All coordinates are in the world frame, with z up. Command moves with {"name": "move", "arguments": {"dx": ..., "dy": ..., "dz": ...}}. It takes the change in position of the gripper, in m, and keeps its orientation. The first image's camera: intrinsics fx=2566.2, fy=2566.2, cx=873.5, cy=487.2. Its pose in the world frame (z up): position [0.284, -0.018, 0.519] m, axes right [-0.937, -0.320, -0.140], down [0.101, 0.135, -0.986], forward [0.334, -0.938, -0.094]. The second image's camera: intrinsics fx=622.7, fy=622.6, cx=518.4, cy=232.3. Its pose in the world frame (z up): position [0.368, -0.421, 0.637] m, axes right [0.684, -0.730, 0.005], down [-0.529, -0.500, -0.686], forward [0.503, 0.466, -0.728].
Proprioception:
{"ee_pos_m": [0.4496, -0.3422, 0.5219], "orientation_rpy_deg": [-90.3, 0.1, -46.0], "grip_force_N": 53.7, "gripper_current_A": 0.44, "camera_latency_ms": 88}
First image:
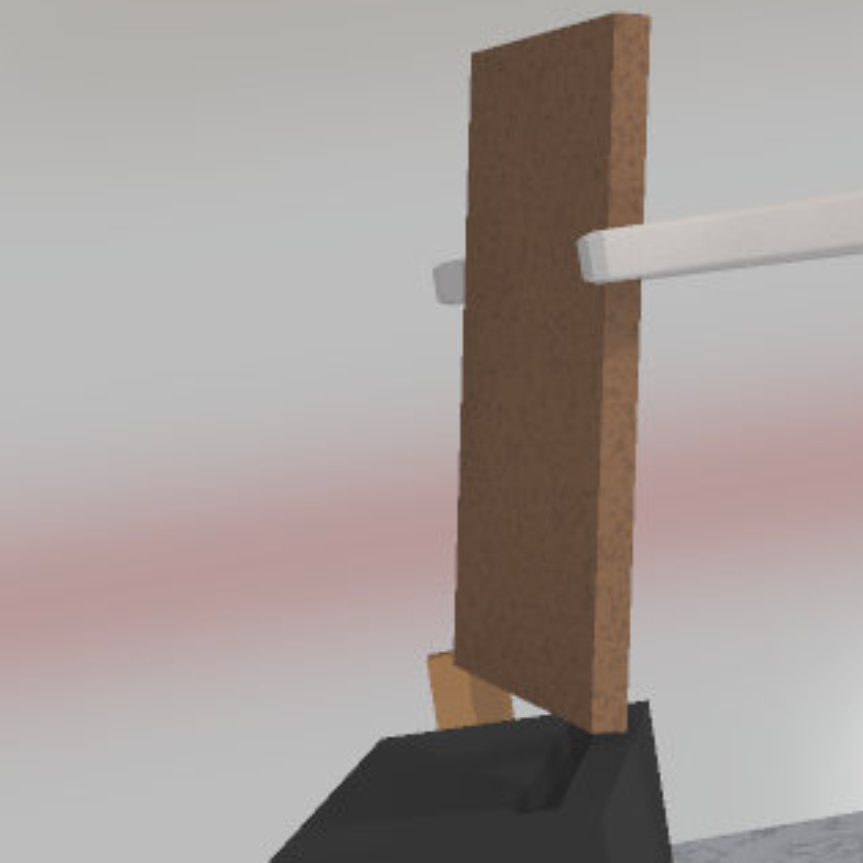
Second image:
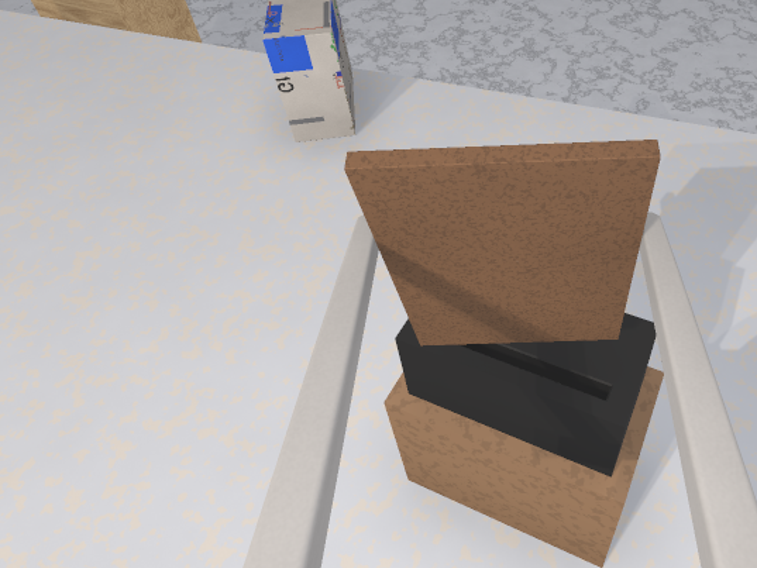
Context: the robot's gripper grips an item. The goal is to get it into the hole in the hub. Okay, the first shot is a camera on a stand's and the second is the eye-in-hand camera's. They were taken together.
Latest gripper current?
0.44 A
